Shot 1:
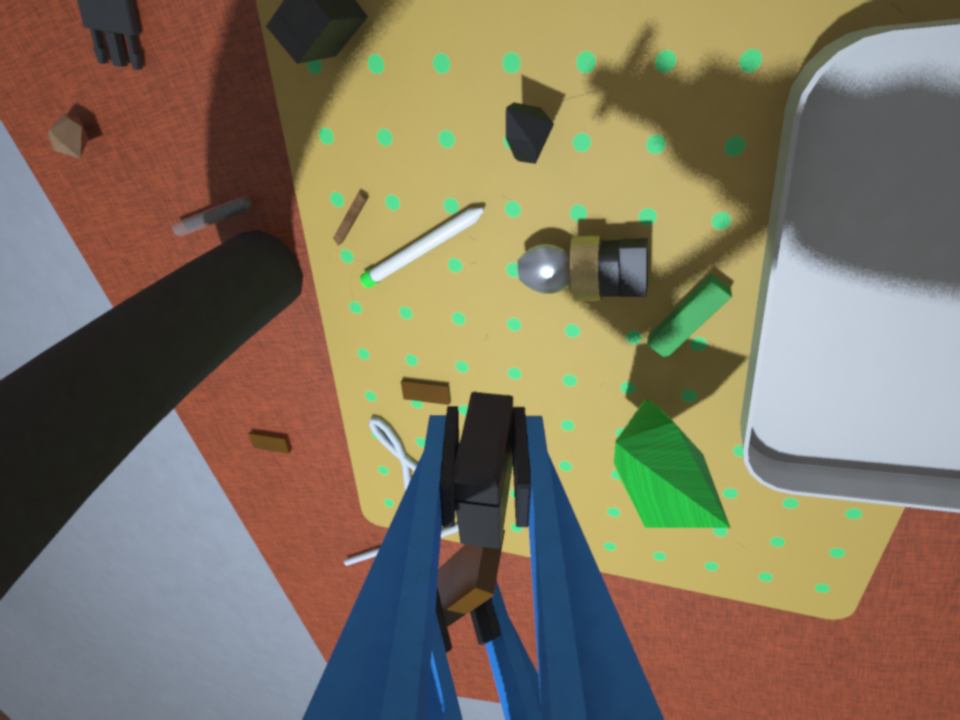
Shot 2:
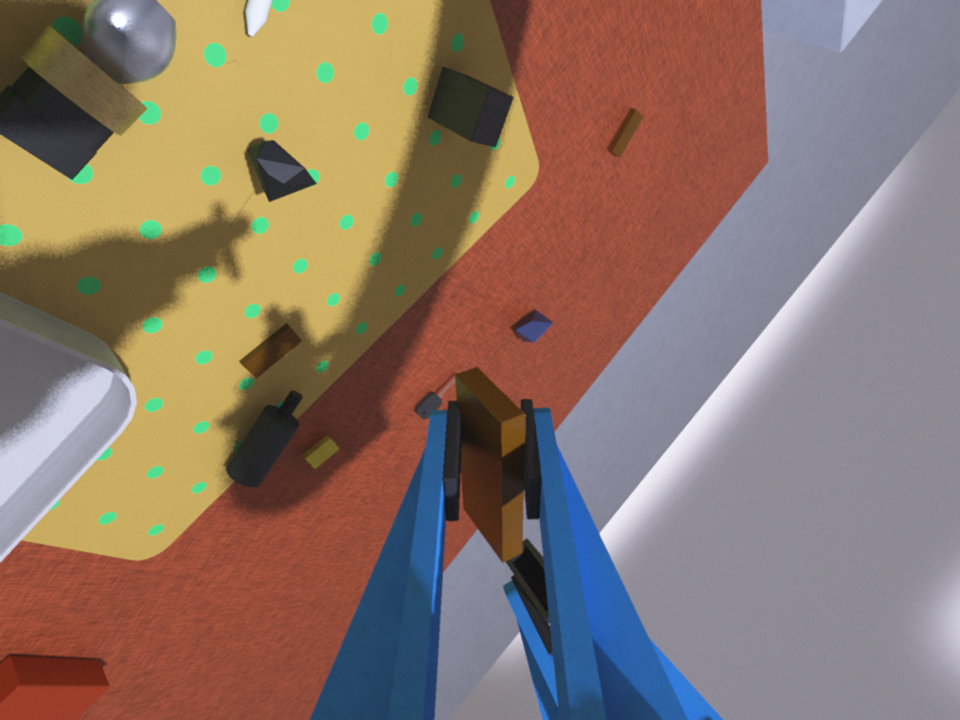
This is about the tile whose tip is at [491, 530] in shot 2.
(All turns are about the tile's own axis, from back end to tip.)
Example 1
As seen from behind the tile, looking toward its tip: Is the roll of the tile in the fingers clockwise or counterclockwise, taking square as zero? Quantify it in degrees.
counterclockwise, 30°
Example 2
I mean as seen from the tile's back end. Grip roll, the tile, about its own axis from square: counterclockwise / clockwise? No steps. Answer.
counterclockwise
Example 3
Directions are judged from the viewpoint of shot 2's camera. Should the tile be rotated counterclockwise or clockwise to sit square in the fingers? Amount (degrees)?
clockwise, 30°
